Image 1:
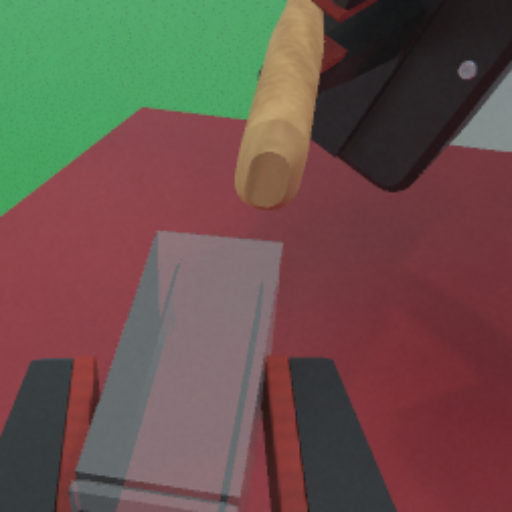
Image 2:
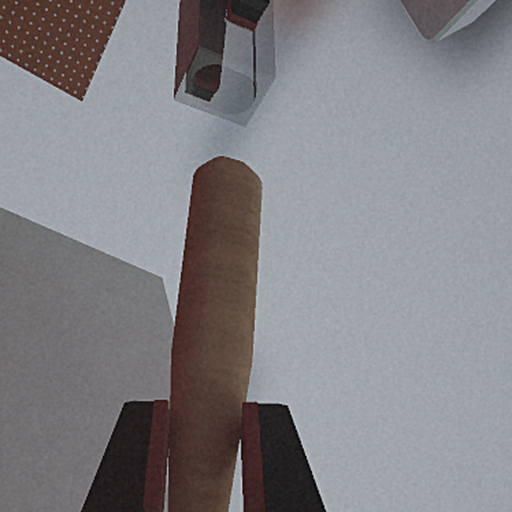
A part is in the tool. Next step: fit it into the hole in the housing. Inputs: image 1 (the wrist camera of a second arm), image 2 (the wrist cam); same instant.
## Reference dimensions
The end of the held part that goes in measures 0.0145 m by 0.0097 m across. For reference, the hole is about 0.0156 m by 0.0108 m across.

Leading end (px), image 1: (267, 180)
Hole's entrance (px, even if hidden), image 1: (217, 299)
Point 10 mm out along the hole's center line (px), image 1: (229, 249)
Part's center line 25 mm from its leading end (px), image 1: (283, 105)
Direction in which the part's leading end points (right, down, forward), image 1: [-0.23, 0.67, -0.71]
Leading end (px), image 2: (228, 169)
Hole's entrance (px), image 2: (223, 90)
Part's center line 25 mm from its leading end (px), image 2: (219, 266)
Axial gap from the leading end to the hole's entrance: 26.9 mm
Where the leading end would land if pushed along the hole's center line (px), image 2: (229, 79)
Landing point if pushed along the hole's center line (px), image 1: (242, 301)
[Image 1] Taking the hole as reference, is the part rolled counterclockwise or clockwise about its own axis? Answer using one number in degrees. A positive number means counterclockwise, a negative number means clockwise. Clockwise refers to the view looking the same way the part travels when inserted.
7
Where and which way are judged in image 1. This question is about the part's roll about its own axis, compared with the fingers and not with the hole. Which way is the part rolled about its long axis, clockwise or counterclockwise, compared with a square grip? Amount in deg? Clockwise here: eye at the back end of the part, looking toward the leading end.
17° clockwise
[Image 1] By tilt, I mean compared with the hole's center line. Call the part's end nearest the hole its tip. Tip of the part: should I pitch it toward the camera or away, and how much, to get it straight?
Away, 4°
